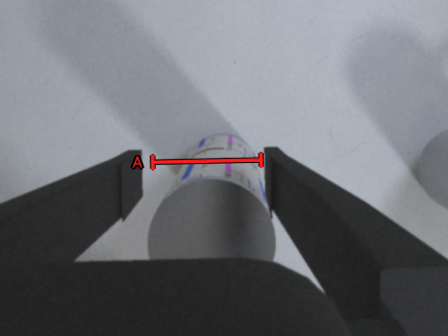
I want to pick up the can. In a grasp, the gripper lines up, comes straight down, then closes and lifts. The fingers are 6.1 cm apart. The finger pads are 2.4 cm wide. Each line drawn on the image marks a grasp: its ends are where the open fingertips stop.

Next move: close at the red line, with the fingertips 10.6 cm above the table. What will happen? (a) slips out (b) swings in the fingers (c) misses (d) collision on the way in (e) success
a
